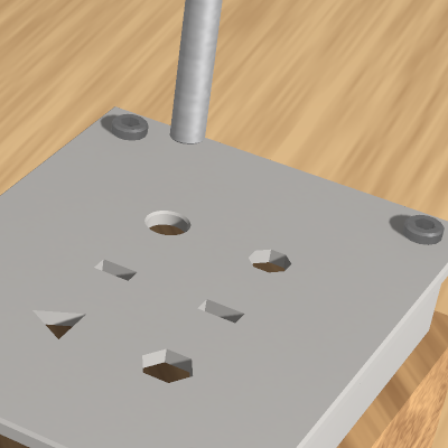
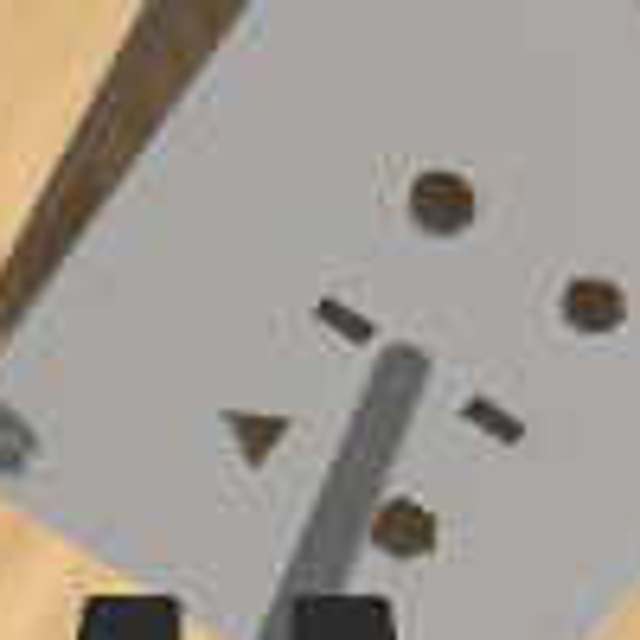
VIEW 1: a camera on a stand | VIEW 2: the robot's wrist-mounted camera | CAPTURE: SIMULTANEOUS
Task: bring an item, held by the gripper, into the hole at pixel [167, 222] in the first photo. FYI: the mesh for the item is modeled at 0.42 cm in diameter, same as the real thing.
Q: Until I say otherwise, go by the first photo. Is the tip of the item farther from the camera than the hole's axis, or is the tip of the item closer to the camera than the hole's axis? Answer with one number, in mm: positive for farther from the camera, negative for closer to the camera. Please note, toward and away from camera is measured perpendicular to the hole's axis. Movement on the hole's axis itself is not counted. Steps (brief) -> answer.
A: The first photo: tip at (187, 138), hole at (167, 222)
The second photo: tip at (404, 367), hole at (439, 202)
Let g be the gap along the axis, d the offset away from the first photo's camera, and s the offset to the right in the first photo
s ≈ 0.9 mm
In the first photo it looks 10.4 mm out along the axis: 0.85 g + 0.53 d = 10.4
In the second photo it looks 12.3 mm out along the axis: 0.5 g - 0.86 d - 0.1 s = 12.3
Solving: g = 15.6 mm, d = -5.4 mm
So: -5.4
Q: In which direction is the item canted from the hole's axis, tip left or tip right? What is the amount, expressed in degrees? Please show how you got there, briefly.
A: Tip at (187, 138)
10 mm back along its center line: (196, 58)
If it were straight, that would be at (198, 62)
The difference has a component of 1.8 px left
At about 8.61 px/mm, that's 1.8 / 8.61 = 0.2 mm
Its rear end leans asin(0.2 / 10) = 1° that way, so its tip points right
So: right, 1°
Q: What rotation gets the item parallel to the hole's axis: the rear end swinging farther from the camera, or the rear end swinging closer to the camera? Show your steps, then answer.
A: Tip at (187, 138)
10 mm back along its center line: (196, 58)
If it were straight, that would be at (198, 62)
The difference has a component of 4.2 px farther from the camera
At about 3.88 px/mm, that's 4.2 / 3.88 = 1.1 mm
Its rear end leans asin(1.1 / 10) = 6° that way, so its tip points closer to the camera
So: closer
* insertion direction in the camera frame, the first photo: [-0.04, 0.78, 0.62]
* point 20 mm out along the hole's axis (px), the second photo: (394, 334)
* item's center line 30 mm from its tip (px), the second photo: (326, 556)
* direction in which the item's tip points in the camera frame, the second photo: [0.21, -0.46, 0.86]
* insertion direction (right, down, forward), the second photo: [0.21, -0.56, 0.81]
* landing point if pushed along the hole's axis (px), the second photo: (438, 265)
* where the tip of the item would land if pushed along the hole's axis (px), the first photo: (171, 246)
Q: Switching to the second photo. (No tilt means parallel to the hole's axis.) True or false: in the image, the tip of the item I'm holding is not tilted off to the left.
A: True
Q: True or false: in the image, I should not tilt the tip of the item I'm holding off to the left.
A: False
